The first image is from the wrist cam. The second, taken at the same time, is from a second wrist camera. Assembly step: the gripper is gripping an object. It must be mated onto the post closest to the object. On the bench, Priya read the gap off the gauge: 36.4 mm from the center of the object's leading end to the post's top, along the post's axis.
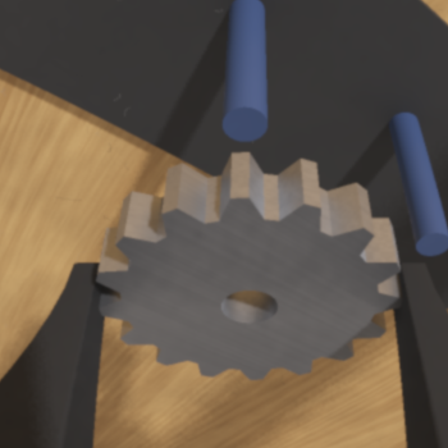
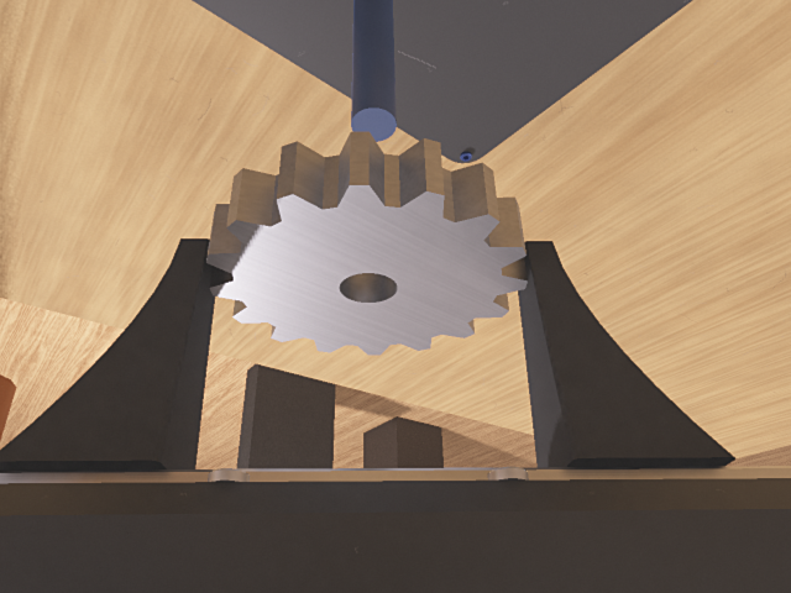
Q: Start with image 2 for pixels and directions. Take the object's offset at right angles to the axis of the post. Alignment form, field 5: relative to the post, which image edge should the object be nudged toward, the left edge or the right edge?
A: Right edge
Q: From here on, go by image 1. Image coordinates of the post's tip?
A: (245, 124)
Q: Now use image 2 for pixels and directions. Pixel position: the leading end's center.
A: (368, 241)
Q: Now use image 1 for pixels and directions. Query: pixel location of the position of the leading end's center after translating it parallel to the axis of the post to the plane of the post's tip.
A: (250, 142)
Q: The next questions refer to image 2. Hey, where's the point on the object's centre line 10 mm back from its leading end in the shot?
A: (368, 286)
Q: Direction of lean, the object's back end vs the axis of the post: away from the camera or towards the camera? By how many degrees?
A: away, 1 degree
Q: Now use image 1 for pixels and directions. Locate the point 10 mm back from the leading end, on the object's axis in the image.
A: (249, 305)
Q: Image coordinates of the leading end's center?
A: (249, 263)
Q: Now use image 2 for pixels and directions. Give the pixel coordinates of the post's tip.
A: (373, 125)
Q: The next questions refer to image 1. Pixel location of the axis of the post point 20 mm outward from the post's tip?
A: (244, 185)
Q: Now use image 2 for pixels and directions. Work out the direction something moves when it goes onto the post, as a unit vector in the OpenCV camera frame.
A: [-0.02, -0.86, 0.51]
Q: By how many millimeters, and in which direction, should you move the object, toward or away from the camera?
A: 5.3 mm away from the camera
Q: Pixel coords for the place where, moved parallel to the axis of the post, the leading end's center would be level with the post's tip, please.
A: (368, 107)
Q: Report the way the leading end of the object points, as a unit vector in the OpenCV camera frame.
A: [-0.01, -0.87, 0.50]
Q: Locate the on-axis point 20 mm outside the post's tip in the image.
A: (374, 193)
